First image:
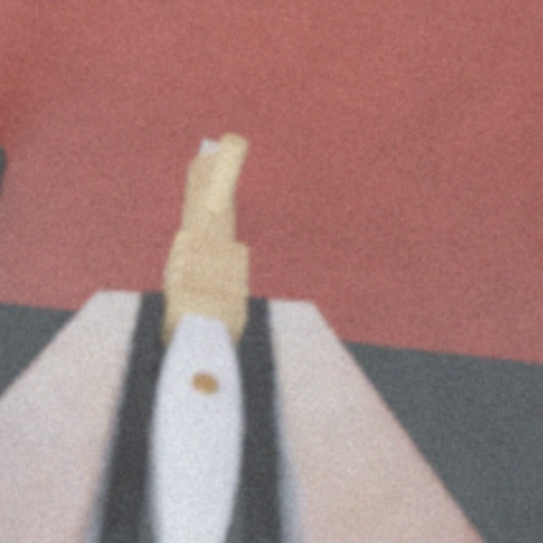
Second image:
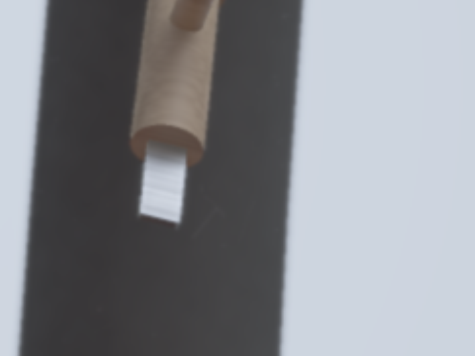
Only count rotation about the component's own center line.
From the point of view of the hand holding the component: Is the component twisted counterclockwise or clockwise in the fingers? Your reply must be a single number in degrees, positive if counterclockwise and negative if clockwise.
-12

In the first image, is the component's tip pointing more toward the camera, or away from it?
Away
